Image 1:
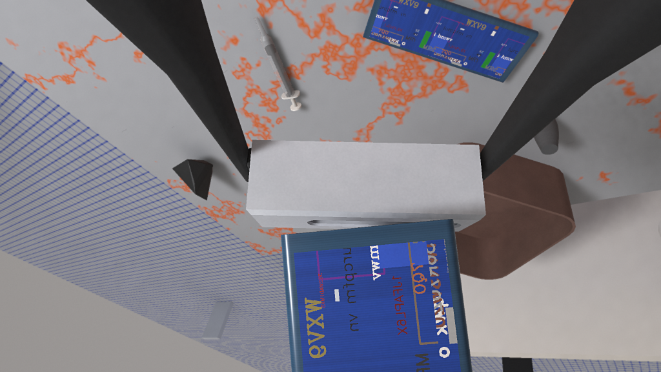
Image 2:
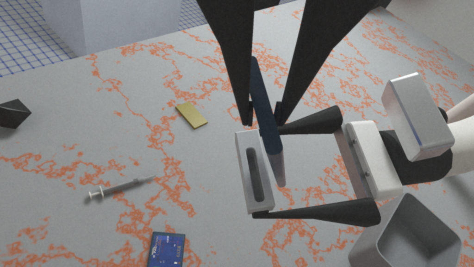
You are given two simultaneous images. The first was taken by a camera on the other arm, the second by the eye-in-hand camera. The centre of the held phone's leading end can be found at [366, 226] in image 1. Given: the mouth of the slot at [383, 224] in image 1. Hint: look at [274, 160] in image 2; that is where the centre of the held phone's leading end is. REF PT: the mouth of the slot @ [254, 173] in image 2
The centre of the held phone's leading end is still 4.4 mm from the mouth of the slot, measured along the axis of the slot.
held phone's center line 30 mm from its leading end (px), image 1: [377, 340]
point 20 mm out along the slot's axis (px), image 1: [384, 288]
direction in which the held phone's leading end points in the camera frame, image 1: [-0.09, -0.99, 0.10]
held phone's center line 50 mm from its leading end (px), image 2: [271, 145]
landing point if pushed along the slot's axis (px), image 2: [274, 162]
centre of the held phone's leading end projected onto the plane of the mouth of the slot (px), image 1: [365, 211]
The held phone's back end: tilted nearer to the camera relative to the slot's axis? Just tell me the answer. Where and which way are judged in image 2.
yes
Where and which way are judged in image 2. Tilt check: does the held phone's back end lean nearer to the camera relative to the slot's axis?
yes
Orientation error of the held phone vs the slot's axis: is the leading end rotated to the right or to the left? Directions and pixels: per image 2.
right
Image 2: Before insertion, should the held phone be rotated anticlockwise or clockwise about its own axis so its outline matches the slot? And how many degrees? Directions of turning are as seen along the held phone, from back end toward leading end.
clockwise, 3 degrees
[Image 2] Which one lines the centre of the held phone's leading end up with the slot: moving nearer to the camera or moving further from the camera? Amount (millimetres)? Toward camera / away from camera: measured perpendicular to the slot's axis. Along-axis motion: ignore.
nearer, 14.7 mm
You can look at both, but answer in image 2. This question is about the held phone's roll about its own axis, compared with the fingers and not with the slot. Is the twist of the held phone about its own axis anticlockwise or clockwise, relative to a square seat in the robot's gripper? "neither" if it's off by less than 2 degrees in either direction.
anticlockwise
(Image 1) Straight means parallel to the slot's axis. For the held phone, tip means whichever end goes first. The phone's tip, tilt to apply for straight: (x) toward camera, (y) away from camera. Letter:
y
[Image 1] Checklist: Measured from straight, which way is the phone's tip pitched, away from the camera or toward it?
The tip is pitched 12° toward the camera.
